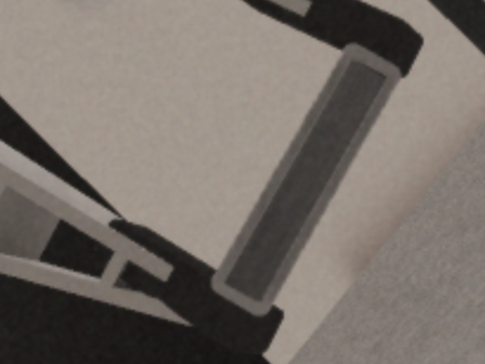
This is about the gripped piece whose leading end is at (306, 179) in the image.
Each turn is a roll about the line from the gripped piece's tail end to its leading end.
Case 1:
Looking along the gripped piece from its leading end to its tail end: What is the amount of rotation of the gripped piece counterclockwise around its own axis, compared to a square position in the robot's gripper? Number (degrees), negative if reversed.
-3
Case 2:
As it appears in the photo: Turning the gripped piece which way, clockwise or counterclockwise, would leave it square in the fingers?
Counterclockwise
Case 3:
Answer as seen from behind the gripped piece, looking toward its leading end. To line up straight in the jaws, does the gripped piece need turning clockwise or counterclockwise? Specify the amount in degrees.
3 degrees clockwise
